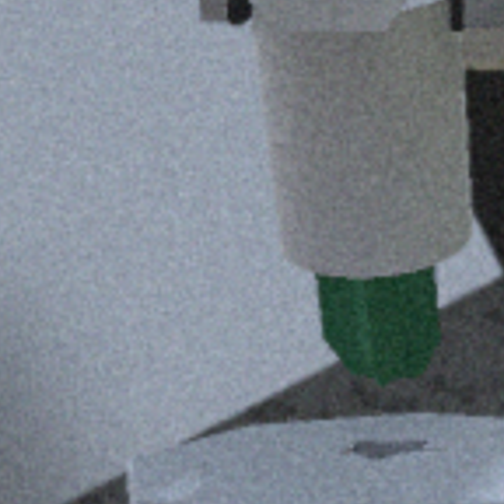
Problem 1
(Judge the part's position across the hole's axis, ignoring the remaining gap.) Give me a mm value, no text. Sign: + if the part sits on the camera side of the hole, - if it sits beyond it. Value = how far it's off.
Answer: -7.3

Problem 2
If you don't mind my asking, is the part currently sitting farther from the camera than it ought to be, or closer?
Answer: farther

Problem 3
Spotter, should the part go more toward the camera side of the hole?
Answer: Yes

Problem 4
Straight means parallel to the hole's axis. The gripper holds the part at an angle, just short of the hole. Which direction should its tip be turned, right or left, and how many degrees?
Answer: Left, 3 degrees

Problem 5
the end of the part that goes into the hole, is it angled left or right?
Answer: right

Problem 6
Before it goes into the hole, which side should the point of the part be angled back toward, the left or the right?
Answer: It should be angled back toward the left.

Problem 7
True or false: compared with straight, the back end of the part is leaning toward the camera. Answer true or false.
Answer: true

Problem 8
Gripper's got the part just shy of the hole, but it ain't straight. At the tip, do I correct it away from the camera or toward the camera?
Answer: Toward

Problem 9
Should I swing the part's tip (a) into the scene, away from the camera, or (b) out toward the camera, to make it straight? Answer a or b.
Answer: b
